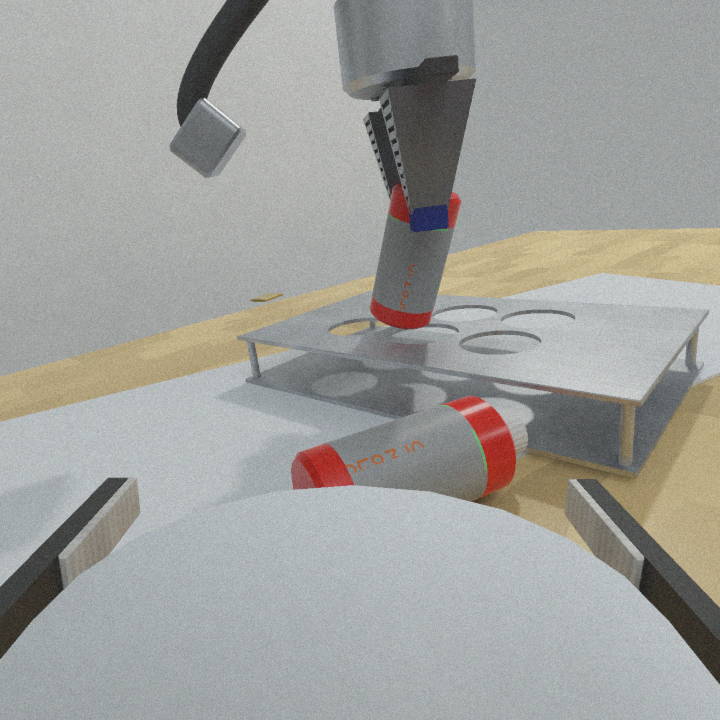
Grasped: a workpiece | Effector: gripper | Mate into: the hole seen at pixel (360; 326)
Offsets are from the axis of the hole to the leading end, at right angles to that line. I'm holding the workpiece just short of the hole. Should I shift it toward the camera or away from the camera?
I should shift it away from the camera.

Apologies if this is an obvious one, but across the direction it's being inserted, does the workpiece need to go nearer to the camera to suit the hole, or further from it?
further

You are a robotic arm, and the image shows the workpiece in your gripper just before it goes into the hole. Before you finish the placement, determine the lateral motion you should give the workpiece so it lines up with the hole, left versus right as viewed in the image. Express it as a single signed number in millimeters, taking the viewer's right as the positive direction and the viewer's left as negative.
-23.5 mm

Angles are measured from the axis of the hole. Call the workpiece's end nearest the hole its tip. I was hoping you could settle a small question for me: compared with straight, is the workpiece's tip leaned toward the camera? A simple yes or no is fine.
No

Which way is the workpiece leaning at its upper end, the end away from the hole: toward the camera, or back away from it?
Toward the camera

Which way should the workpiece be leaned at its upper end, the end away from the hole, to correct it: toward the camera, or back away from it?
Back away from it

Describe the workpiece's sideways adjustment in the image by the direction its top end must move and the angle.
Left, 16°
